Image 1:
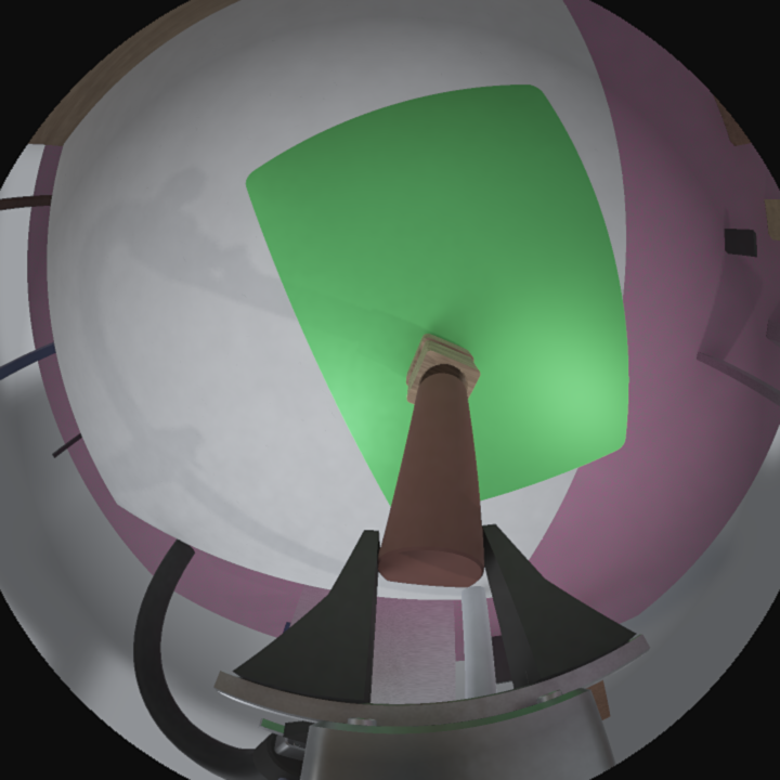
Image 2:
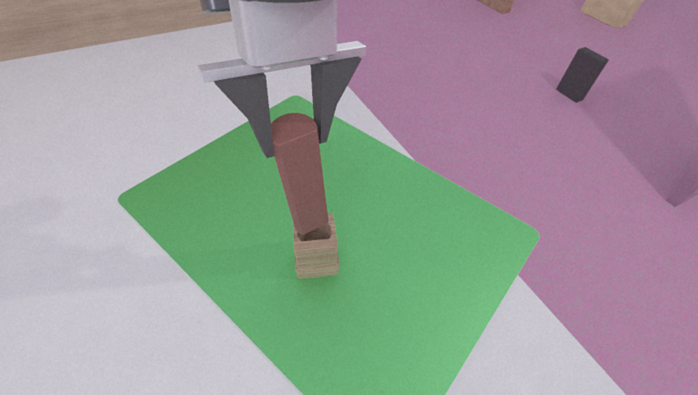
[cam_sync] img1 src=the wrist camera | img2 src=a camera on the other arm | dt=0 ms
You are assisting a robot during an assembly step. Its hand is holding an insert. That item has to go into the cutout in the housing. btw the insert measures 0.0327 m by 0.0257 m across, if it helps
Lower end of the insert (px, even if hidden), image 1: (442, 396)
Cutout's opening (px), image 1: (443, 386)
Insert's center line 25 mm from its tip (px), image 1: (441, 416)
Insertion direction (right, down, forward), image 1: [0.09, -0.38, 0.92]
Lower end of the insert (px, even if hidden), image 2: (311, 221)
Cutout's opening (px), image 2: (314, 231)
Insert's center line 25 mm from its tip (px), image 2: (308, 207)
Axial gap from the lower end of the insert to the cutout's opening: 18 mm
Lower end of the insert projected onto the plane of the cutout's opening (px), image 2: (312, 232)
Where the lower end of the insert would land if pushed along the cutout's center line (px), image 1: (440, 386)
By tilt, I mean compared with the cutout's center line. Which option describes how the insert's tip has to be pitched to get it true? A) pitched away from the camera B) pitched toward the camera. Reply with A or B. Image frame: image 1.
A
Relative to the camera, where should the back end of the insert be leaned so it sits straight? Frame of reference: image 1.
Toward the camera
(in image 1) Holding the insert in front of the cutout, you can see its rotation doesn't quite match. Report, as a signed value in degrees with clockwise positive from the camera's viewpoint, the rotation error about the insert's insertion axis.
-22 degrees
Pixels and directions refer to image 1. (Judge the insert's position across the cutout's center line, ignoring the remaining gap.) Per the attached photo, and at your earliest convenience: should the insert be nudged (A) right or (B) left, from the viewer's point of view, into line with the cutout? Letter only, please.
A
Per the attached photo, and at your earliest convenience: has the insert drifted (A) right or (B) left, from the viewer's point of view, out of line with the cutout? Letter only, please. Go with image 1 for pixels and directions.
B
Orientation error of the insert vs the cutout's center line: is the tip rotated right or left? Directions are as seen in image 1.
Right
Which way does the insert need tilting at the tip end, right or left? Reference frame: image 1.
Left
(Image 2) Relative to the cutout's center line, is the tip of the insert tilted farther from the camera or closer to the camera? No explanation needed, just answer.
Farther
